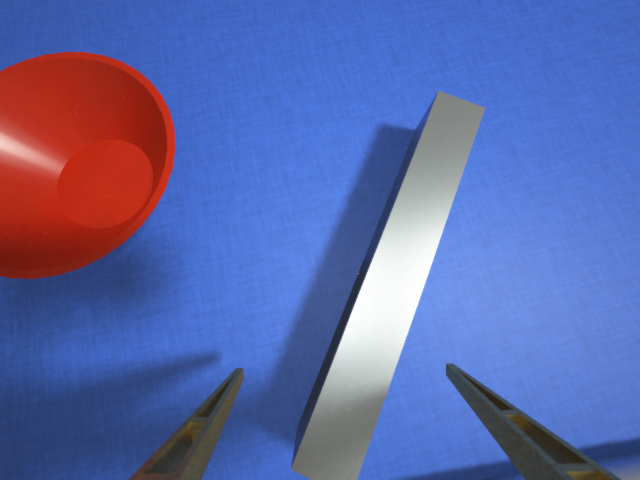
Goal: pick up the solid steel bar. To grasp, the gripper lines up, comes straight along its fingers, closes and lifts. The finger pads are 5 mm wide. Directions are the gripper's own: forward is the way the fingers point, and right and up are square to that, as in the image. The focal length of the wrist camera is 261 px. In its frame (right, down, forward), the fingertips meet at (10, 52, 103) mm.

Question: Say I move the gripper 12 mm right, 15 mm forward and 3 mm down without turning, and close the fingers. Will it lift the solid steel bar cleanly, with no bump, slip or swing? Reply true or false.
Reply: false

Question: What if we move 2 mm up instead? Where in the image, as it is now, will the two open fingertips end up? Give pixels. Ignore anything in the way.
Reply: (243, 368) and (445, 364)
